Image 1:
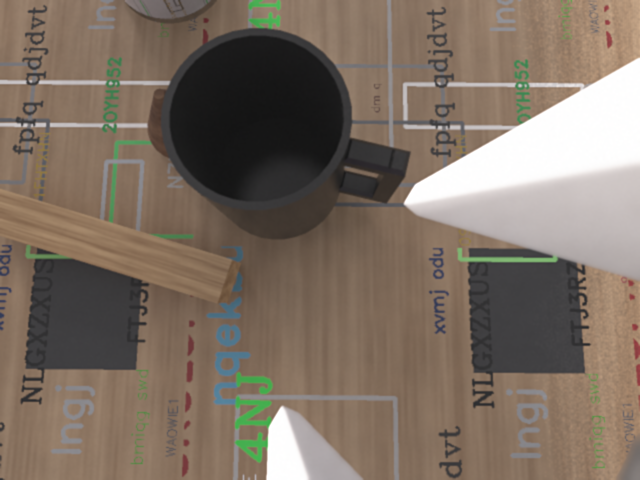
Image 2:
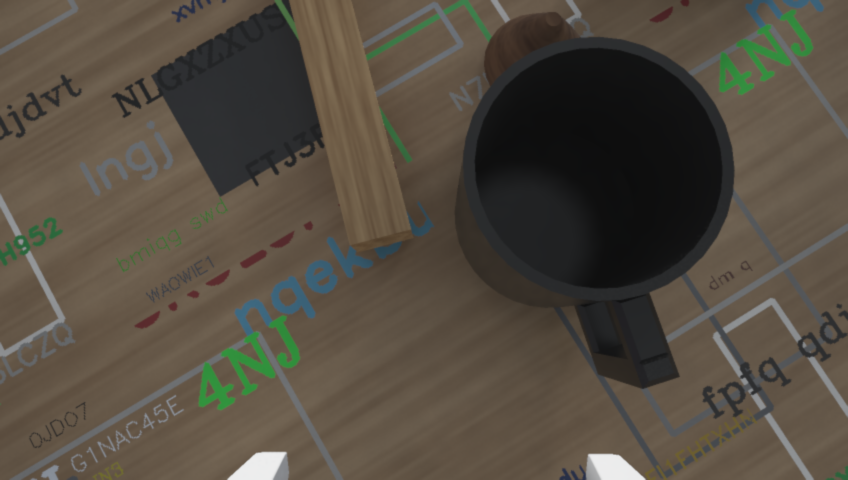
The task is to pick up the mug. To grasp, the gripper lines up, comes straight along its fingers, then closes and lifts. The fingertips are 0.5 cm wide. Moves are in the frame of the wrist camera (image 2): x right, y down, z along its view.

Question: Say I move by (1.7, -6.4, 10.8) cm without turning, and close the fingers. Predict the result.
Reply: It's held firmly, and lifts cleanly.

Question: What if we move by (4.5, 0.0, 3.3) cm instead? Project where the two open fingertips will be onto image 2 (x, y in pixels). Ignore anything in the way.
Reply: (533, 409) and (762, 410)

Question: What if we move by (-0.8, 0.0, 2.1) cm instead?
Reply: (270, 425) and (518, 426)

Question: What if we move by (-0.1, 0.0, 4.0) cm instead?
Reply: (320, 400) and (535, 401)
